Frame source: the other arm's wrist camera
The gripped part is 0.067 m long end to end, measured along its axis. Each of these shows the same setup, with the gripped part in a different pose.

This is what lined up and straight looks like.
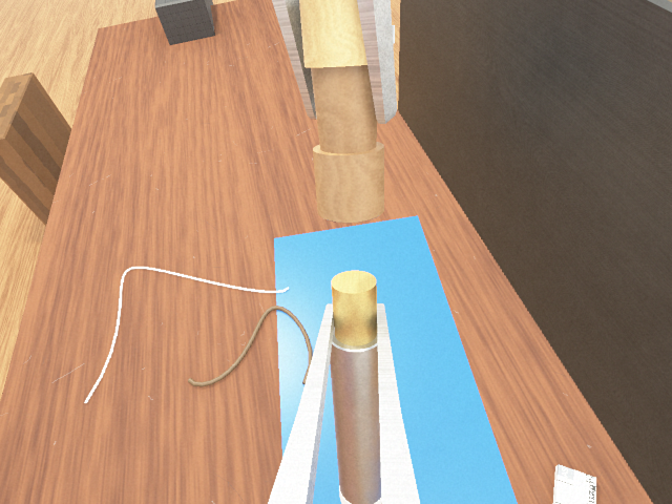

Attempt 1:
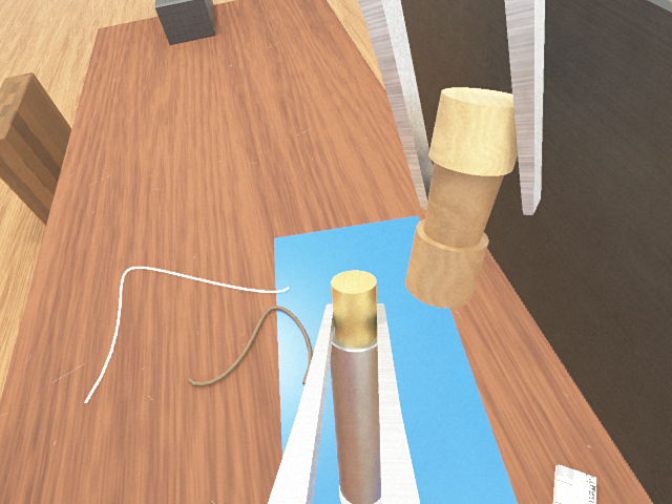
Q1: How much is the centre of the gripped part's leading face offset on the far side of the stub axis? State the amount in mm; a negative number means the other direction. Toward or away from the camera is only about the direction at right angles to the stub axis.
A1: -7
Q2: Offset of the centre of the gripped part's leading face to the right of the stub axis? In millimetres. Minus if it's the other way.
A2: 32

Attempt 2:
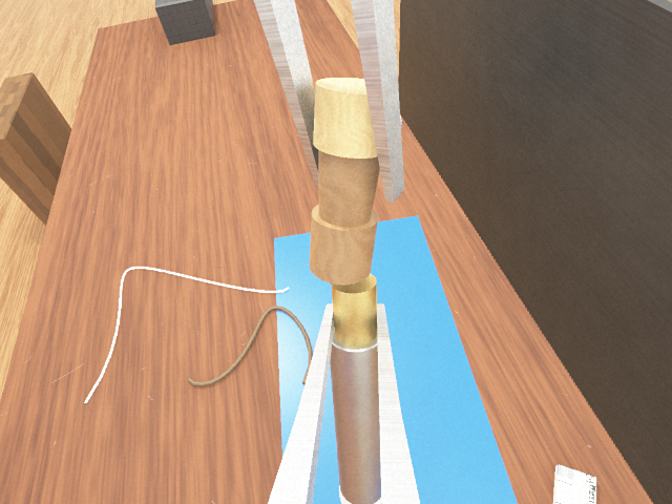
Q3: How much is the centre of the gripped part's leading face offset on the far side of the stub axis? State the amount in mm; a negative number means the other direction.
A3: 1
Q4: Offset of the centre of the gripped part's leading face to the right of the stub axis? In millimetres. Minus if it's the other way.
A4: -5

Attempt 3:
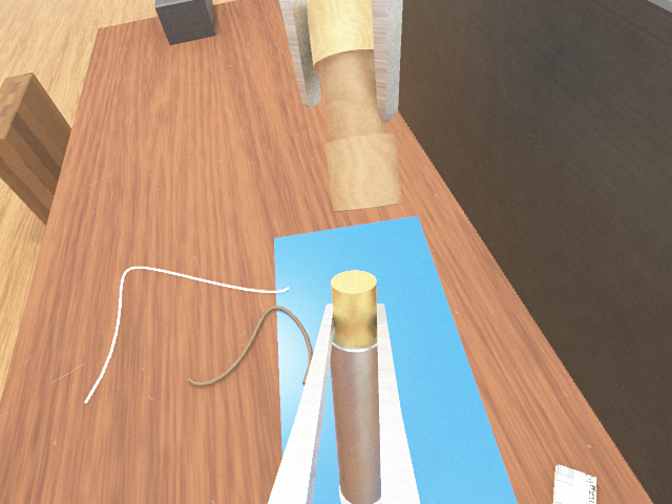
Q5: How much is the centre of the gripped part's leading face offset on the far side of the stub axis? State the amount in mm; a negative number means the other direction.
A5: -4
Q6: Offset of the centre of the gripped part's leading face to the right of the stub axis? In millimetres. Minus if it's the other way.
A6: 6

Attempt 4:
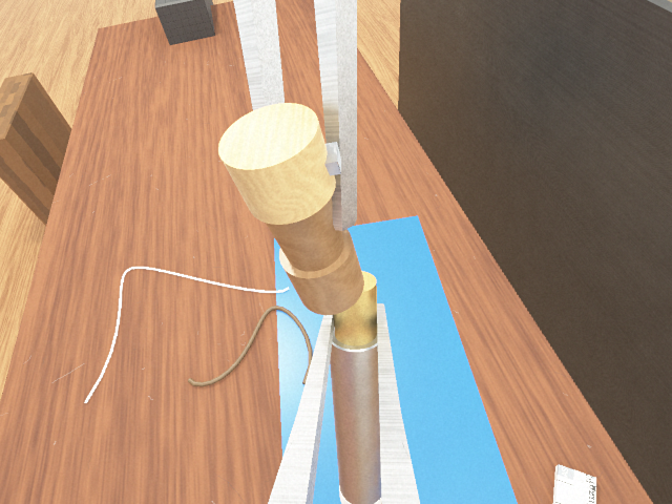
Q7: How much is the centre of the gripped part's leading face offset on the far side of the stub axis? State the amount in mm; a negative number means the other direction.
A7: -12
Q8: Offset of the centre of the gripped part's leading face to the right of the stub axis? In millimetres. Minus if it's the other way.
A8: -9

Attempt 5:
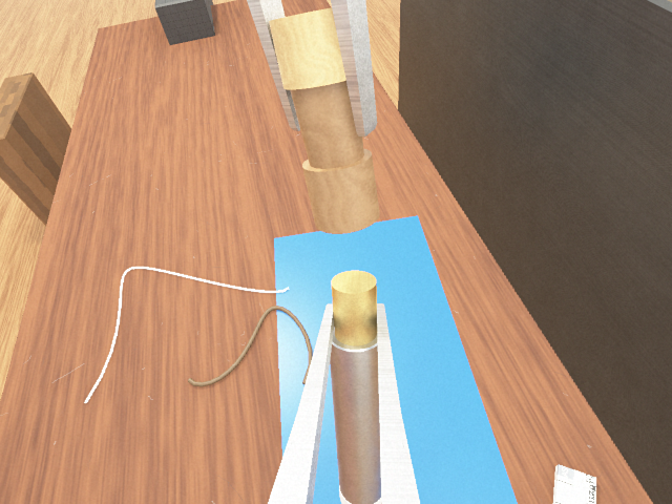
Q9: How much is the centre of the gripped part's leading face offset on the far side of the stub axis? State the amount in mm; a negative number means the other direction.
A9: 1
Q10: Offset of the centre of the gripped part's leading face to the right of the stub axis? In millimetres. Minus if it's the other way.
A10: -1
